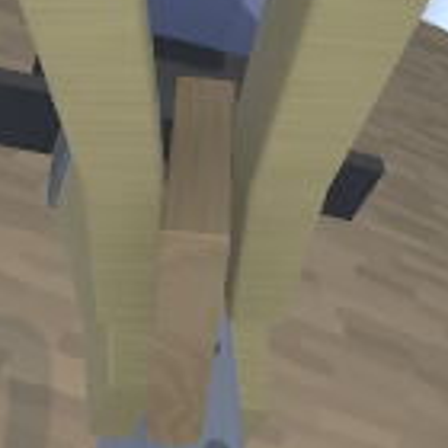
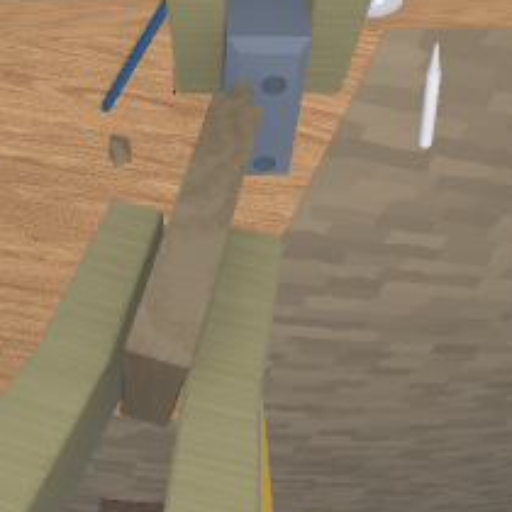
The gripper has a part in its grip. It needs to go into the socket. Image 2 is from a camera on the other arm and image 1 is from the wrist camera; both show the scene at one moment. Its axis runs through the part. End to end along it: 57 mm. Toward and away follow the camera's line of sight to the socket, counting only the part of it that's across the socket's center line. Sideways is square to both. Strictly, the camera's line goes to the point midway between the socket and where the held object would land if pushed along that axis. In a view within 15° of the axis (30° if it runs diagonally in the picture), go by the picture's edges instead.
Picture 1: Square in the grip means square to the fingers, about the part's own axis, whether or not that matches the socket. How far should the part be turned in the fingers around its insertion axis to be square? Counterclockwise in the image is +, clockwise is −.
6.9°
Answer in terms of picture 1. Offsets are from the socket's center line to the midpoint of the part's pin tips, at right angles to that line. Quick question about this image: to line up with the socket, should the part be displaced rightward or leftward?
It should be displaced rightward.
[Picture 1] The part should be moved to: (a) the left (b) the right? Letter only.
b
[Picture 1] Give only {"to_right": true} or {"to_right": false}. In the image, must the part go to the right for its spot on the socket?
{"to_right": true}
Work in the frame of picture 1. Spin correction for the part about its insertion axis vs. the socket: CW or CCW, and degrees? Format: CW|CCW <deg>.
CCW 6.9
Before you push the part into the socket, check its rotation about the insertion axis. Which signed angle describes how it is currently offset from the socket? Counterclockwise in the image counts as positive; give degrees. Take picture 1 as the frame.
-6.9°
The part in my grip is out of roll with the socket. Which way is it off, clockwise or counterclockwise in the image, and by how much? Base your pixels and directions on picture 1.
Clockwise, by 6.9°.
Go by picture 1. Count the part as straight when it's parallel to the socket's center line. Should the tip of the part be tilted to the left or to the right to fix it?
The tip should be tilted to the left.
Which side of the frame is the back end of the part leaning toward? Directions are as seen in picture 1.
Left
